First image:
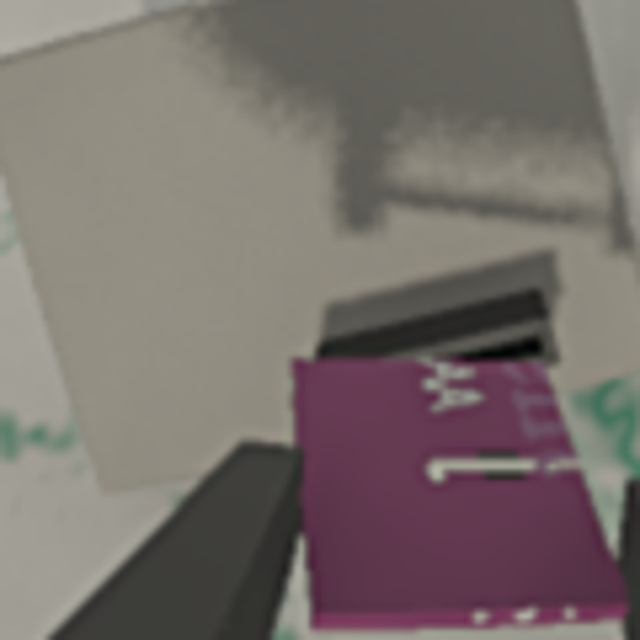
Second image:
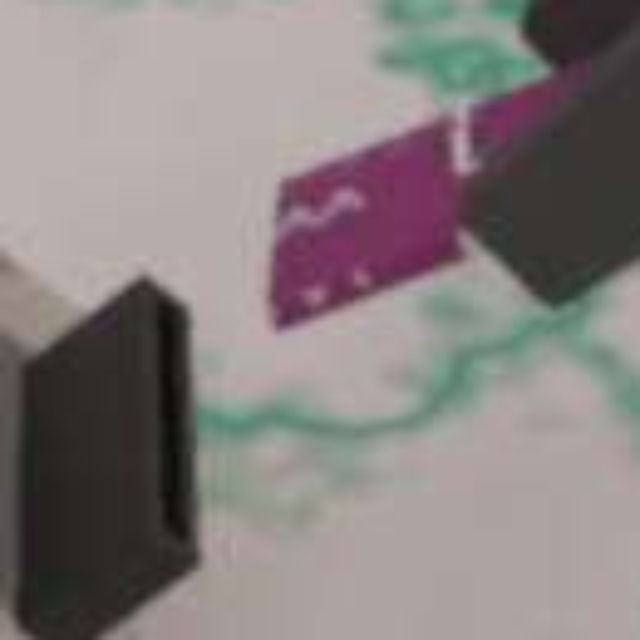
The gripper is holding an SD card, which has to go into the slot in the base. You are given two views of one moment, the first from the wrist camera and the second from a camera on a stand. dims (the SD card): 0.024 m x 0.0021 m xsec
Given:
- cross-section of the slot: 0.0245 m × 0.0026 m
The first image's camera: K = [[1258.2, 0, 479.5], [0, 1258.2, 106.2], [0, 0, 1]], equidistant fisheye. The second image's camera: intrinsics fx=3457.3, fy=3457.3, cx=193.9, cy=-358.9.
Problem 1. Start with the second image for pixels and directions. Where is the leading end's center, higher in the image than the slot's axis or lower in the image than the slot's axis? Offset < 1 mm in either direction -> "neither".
Higher
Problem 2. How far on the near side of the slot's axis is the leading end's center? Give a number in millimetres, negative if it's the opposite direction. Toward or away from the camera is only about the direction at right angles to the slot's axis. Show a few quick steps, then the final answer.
The second image: leading end at (276, 255), slot at (170, 414)
The first image: leading end at (418, 368), slot at (432, 371)
Let g be the gap along the axis, d the offset away from the second image's camera, and s the offset downward in the second image
s ≈ -4.7 mm
In the second image it looks 12.9 mm out along the axis: 0.87 g + 0.49 d = 12.9
In the first image it looks -1.4 mm across the axis (right is positive): 0.94 d - 0.33 s = -1.4
Solving: g = 16.6 mm, d = -3.1 mm
So: 3.1
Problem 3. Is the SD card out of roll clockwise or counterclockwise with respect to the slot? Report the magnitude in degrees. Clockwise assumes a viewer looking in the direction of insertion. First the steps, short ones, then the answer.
Across its leading end, its midline runs from (270, 242) to (282, 267)
Matched to the slot, that would run from (270, 245) to (282, 264)
So it's rolled about 20° clockwise
So: 20 deg clockwise
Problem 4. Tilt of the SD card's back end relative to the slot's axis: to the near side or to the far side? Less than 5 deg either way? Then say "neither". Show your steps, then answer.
If it were straight, the SD card would be seen about 64° from end-on
It's seen about 79° from end-on
Its back end leans 79 - 64 = 15° to the far side, so its leading end points to the near side
So: Far side
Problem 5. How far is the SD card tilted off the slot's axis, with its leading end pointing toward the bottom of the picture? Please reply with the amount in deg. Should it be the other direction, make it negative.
-15
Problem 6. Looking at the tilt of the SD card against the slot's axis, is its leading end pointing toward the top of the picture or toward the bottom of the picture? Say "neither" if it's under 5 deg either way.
Up
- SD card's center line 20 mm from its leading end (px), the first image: (449, 513)
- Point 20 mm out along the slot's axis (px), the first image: (431, 436)
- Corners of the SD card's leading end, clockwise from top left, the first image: (290, 356), (543, 360), (540, 377), (289, 375)
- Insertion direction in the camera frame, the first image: [-0.03, -0.10, 0.99]
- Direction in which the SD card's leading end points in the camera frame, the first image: [-0.17, -0.42, 0.89]
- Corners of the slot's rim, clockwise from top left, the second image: (155, 293), (178, 309), (186, 544), (161, 527)
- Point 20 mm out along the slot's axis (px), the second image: (363, 271)
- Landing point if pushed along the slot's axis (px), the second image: (117, 375)
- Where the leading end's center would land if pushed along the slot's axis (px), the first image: (421, 321)
